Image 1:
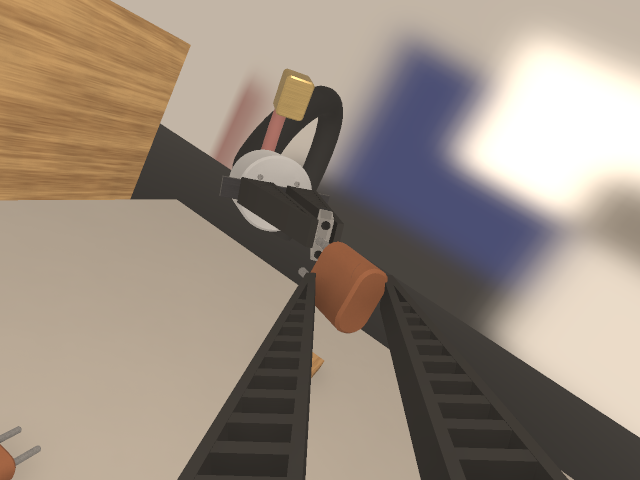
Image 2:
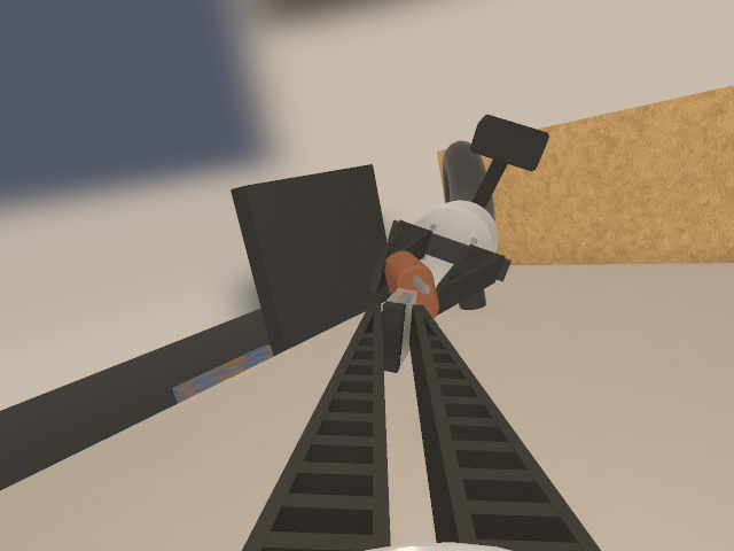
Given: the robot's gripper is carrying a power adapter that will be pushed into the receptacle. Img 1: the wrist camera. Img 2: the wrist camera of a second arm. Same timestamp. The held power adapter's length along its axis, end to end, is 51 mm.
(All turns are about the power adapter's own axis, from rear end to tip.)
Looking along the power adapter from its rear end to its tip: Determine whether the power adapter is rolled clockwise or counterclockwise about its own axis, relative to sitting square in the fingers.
clockwise
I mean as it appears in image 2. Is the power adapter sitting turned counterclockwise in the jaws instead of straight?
yes
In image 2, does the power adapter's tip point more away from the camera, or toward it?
toward
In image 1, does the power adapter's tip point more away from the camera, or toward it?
away
